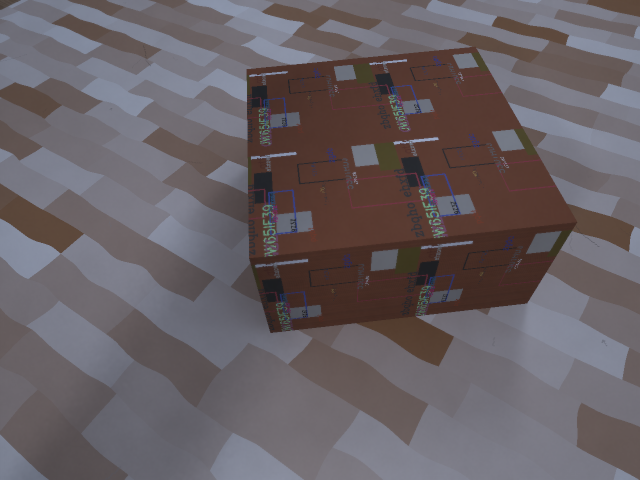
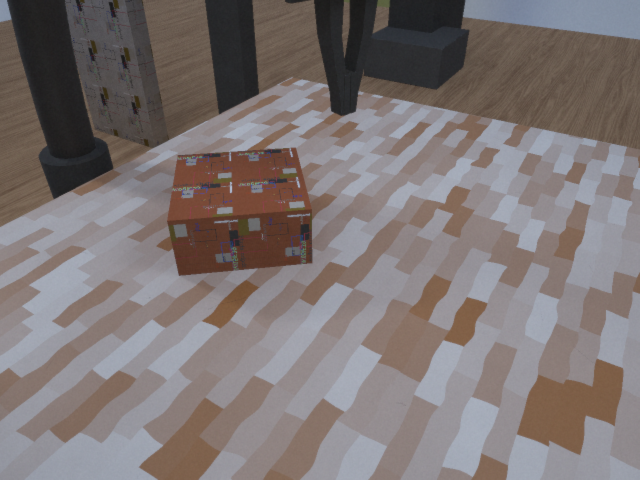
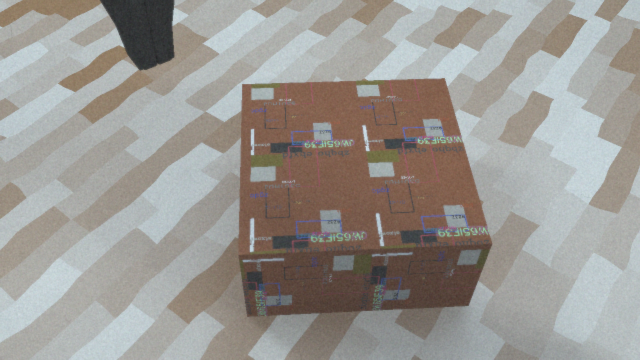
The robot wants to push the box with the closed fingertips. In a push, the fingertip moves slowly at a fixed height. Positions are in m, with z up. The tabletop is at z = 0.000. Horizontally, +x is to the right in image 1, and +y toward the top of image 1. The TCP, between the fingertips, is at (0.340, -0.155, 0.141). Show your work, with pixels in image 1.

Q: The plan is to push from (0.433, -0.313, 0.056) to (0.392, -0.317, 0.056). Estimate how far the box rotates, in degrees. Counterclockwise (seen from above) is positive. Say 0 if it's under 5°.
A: Center of mass: (379, 180)
Path: (590, 215) to (502, 224)
Looking along the push, its line passes 0.057 m left of the center of mass.
Pushing on the left turns it clockwise.
Answer: -14
